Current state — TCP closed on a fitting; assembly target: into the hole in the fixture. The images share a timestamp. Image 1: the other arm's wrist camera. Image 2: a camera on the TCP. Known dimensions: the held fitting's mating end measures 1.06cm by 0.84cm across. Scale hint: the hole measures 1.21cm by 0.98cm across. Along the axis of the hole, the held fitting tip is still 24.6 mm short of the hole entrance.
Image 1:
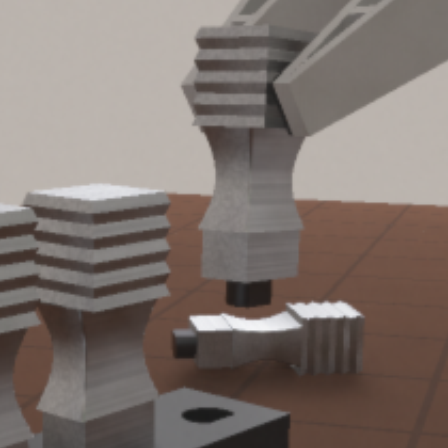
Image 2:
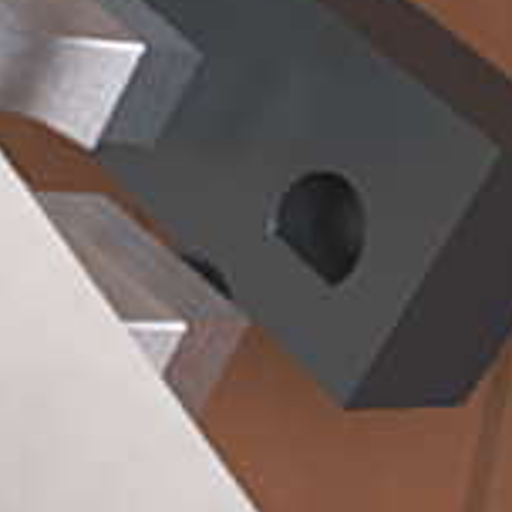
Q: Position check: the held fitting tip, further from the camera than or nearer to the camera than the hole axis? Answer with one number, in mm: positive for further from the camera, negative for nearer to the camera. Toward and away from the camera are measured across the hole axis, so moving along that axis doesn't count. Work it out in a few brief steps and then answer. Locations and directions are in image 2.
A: Image 2: tip at [189, 310], hole at [317, 229]
Image 1: tip at [248, 304], hole at [208, 415]
Let g be the gap along the axis, d the offset away from image 2's camera, and s the offset downward in image 2
s ≈ 8.3 mm
In image 2 it looks 11.3 mm out along the axis: 0.63 g + 0.77 d - 0.02 s = 11.3
In image 1 it looks 24.8 mm out along the axis: 0.95 g - 0.3 d - 0.03 s = 24.8
Solving: g = 24.7 mm, d = -5.3 mm
=> -5.3
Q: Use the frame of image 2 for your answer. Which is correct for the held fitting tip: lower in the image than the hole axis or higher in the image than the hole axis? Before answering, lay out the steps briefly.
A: Tip at [189, 310], hole at [317, 229]
Gap along the axis ≈ 24.6 mm
Pushed straight in, it lands at [356, 313]
Its miss has a component of 81.7 px toward the bottom of the picture
Scale that way ≈ 9.84 px/mm
Offset = 81.7 / 9.84 = 8.3 mm
=> lower
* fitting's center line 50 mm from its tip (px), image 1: [258, 75]
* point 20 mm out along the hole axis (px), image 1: [209, 329]
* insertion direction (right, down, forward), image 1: [-0.01, 0.97, 0.26]
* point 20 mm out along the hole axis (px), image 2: [184, 221]
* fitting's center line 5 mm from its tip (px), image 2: [154, 310]
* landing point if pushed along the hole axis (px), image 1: [246, 409]
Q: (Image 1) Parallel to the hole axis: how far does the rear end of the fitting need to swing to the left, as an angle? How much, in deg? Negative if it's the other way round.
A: 1
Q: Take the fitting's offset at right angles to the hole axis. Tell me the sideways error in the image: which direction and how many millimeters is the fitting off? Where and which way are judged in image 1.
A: Right, 8.7 mm
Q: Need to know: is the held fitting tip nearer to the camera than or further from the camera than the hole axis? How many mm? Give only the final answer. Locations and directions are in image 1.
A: further, 4.7 mm
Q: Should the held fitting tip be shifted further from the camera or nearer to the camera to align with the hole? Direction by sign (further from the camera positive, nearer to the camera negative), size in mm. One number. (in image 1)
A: -4.7
